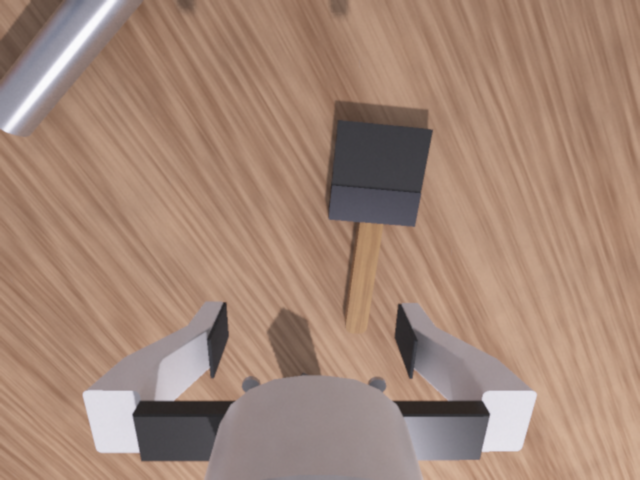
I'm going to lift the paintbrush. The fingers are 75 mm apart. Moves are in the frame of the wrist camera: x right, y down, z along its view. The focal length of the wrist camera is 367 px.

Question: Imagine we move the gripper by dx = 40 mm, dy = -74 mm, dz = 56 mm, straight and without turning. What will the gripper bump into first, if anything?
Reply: Nothing

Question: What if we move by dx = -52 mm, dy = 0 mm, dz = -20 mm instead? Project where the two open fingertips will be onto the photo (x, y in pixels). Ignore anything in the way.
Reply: (82, 330) and (275, 331)

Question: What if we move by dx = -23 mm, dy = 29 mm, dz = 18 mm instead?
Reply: (190, 370) and (342, 370)

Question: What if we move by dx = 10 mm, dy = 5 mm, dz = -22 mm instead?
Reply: (240, 345) and (433, 346)

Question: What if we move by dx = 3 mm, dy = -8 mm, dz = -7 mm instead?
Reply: (230, 303) and (405, 304)

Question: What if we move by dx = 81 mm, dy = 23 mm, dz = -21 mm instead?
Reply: (423, 390) and (612, 390)

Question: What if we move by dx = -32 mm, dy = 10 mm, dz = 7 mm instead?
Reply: (162, 337) and (324, 338)

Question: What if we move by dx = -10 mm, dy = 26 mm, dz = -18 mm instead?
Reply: (192, 394) and (380, 394)

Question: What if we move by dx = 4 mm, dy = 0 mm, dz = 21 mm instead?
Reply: (246, 310) and (395, 311)
